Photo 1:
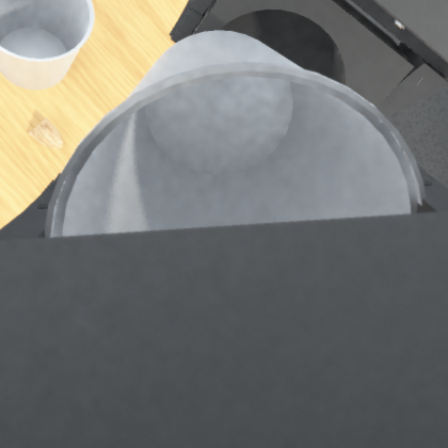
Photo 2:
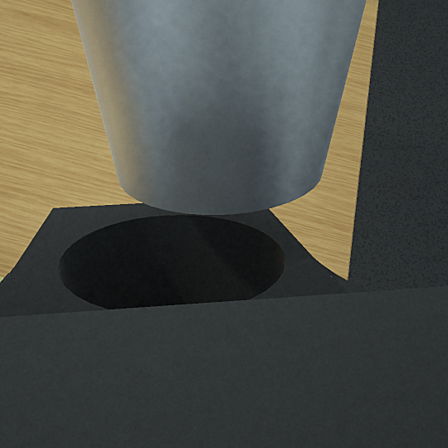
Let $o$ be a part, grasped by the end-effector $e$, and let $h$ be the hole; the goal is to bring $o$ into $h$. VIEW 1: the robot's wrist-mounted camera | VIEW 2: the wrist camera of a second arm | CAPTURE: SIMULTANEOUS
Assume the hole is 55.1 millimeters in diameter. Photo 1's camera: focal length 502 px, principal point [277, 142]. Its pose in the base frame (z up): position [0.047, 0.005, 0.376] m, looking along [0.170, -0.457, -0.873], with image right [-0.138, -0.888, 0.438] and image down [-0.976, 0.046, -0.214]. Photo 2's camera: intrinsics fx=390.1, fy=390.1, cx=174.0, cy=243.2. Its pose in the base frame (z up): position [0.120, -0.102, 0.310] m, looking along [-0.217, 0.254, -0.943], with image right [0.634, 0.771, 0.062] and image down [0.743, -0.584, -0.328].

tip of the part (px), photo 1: [220, 107]
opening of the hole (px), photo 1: [271, 83]
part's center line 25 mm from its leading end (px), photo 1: [225, 133]
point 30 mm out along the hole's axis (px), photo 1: [273, 118]
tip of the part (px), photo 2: [217, 165]
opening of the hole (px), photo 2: [171, 252]
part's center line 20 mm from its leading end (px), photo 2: [216, 84]
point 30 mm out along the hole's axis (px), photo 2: [166, 128]
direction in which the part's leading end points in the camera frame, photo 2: [0.07, 0.83, 0.55]
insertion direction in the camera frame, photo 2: [0.03, 0.91, 0.41]
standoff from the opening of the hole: 0.0185 m
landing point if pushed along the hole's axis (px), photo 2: [216, 231]
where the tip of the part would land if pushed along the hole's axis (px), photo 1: [224, 86]
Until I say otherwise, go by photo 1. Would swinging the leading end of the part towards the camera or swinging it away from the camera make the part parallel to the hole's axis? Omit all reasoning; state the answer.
towards
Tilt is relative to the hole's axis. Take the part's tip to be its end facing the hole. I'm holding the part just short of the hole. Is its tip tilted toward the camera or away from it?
Away from the camera.
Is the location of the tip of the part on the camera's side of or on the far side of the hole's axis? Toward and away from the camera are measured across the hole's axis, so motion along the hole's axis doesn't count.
far side
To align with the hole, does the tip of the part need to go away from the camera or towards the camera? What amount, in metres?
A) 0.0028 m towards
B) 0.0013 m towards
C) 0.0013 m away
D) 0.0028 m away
A
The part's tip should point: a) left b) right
b
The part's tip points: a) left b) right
a
